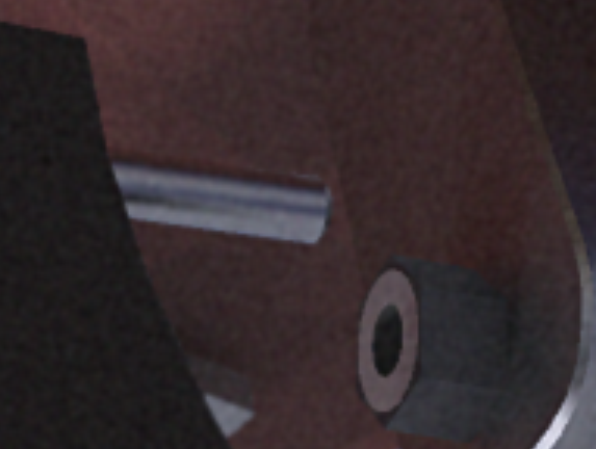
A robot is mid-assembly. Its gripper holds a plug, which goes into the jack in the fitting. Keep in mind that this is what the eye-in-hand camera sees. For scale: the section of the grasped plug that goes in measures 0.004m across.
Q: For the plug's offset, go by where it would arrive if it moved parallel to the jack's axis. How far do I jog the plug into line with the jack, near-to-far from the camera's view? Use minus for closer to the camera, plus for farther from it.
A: +3.3 mm
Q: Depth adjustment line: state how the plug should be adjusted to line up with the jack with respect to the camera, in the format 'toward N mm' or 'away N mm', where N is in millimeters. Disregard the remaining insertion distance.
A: away 3.3 mm
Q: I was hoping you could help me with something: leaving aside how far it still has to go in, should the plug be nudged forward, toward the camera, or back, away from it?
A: back
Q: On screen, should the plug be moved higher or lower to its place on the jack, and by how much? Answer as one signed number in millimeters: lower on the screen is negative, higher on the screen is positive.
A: -7.0 mm
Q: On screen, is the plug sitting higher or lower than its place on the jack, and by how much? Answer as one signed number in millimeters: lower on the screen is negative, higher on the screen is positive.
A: +7.0 mm
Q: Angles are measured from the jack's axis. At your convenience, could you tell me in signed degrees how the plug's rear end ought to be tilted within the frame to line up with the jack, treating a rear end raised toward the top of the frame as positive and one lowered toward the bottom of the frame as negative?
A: +2°
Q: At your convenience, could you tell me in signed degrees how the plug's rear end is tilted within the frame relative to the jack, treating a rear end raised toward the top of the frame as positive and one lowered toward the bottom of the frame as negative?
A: -2°
